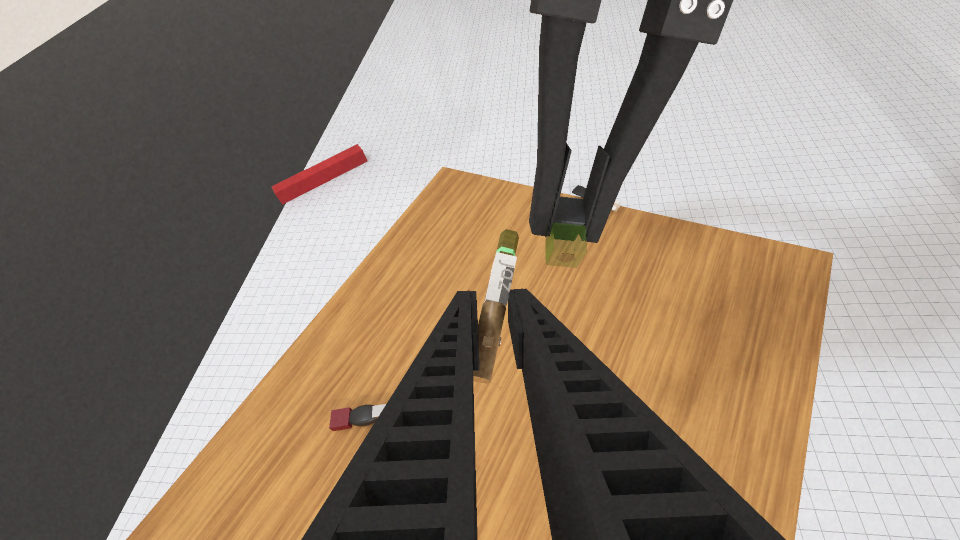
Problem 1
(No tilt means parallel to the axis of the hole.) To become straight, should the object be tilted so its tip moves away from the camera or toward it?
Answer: It should be tilted so its tip moves away from the camera.
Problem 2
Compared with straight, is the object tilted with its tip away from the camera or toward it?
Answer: It's tilted with its tip toward the camera.
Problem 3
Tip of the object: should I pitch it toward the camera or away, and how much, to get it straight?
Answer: Away, 4°
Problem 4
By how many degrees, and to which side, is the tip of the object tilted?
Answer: 10° to the right
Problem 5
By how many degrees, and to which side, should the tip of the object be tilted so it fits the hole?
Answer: 10° to the left
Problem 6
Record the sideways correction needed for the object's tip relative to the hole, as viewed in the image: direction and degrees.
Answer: Left, 10°
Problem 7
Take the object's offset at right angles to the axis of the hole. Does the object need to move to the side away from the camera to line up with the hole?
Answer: Yes
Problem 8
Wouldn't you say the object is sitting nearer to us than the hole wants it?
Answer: Yes
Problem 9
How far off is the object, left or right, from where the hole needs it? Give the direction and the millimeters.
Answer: 19.0 mm left
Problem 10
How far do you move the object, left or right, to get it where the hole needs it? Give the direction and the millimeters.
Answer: 19.0 mm right
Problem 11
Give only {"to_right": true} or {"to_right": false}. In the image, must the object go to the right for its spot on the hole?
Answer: {"to_right": true}
